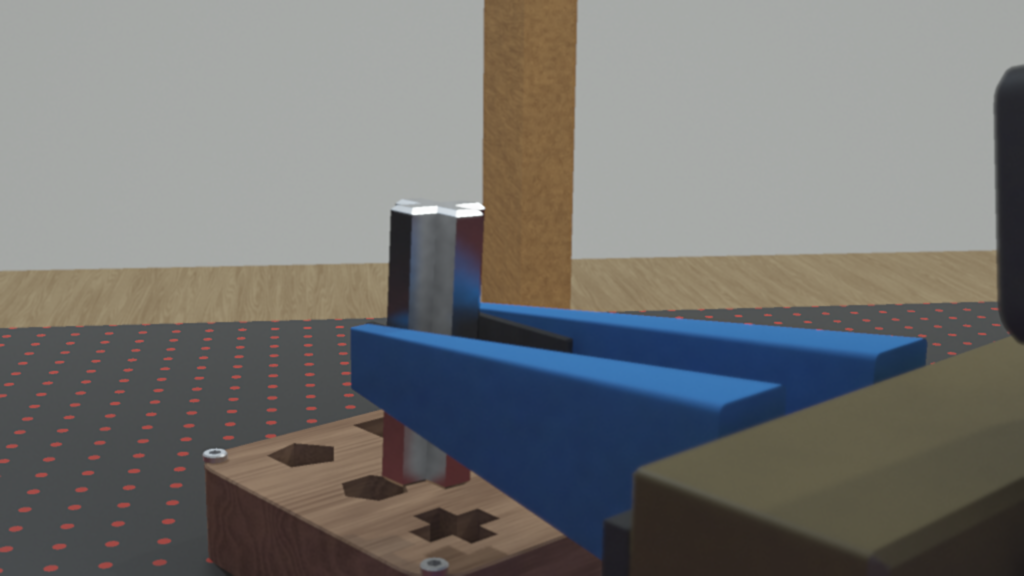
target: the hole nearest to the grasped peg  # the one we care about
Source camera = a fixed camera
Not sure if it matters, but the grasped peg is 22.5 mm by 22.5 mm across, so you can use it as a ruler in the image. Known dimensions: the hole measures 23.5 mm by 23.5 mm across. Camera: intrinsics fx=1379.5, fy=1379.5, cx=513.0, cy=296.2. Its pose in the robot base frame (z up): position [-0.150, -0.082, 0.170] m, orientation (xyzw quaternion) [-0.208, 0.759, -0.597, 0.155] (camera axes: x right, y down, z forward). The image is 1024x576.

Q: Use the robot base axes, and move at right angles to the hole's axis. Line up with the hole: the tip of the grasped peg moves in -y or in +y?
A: -y
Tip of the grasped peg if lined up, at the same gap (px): [455, 462]

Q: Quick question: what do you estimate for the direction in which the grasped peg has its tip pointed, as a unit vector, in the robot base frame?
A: [0.01, 0.05, -1.00]

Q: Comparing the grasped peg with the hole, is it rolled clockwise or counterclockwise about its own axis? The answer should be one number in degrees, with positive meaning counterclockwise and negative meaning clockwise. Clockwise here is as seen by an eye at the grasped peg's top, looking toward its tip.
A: 1

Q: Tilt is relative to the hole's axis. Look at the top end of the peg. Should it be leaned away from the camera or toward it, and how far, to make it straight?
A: Toward the camera, 2 degrees
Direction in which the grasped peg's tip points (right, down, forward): [-0.05, 0.98, 0.20]

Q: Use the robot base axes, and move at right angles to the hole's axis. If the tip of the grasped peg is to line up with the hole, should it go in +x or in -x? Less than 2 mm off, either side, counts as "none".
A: none
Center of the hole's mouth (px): [454, 524]
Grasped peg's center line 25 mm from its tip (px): [431, 378]
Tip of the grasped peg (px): [427, 475]
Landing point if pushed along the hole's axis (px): [427, 539]

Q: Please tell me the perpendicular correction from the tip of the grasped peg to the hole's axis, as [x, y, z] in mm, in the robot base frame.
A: [-0.9, -11.3, 0.0]

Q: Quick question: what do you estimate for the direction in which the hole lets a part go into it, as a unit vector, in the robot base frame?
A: [0.00, 0.00, -1.00]

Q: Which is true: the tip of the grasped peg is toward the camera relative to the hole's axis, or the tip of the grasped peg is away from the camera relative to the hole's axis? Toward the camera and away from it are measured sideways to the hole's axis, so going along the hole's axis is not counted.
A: Toward
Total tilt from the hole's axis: 3 deg
